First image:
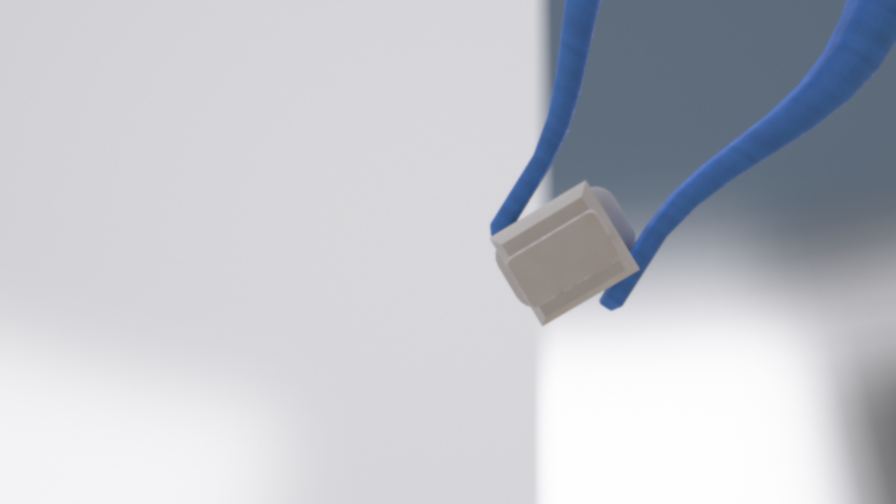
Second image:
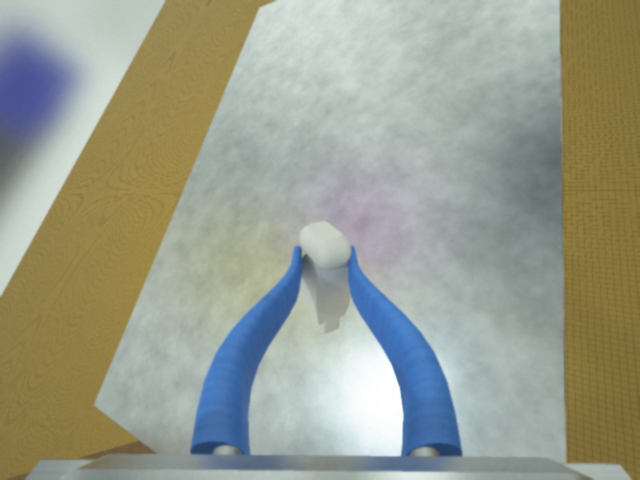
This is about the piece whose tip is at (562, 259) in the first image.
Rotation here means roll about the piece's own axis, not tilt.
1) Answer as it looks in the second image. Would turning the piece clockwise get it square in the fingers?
yes

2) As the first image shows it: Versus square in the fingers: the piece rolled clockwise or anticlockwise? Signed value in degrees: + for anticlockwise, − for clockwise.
-27

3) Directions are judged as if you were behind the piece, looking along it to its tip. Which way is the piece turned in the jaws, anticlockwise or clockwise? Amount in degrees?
anticlockwise, 27°
